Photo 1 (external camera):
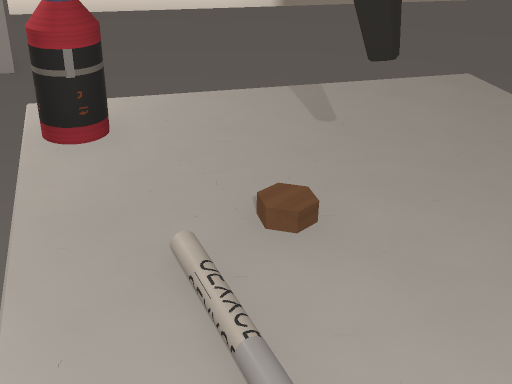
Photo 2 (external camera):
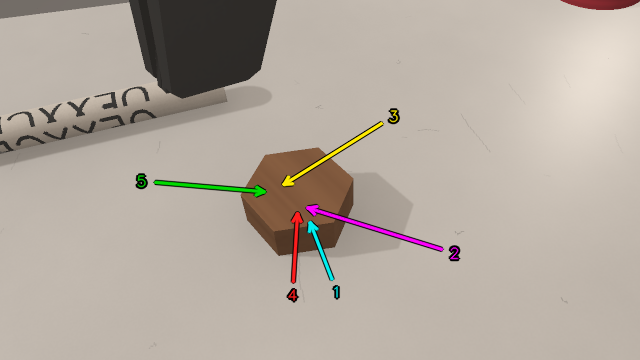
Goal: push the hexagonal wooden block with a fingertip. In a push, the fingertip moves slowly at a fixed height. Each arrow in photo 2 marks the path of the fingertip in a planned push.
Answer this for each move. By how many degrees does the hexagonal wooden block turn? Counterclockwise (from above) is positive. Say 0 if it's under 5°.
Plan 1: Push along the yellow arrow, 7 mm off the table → 32
